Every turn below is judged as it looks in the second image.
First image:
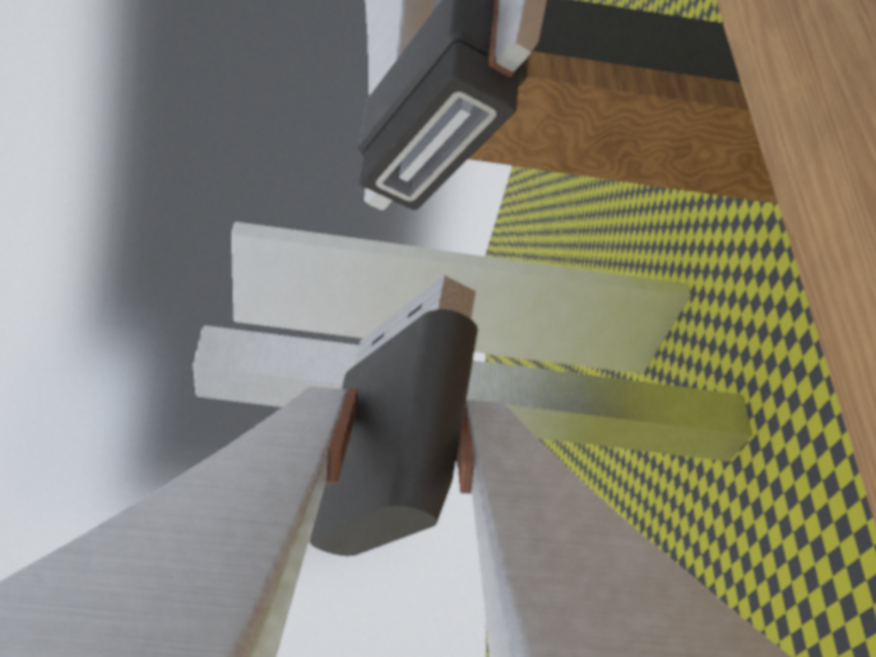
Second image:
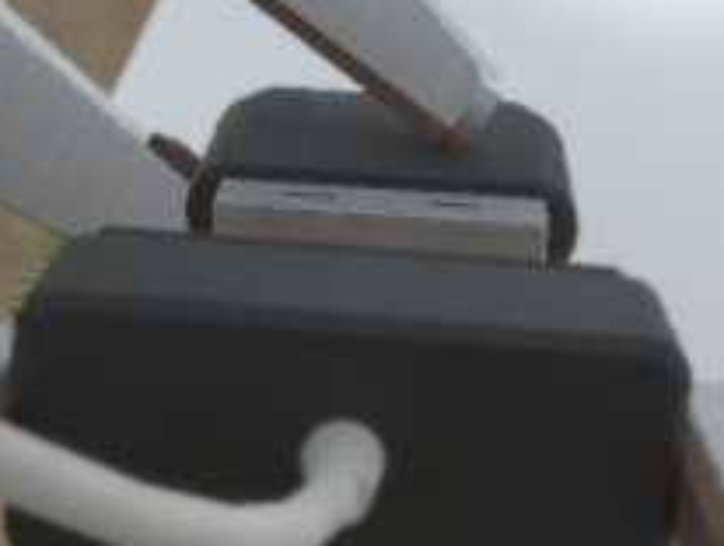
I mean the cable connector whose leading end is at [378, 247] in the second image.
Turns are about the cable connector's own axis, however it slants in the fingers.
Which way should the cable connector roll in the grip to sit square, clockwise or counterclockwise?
clockwise
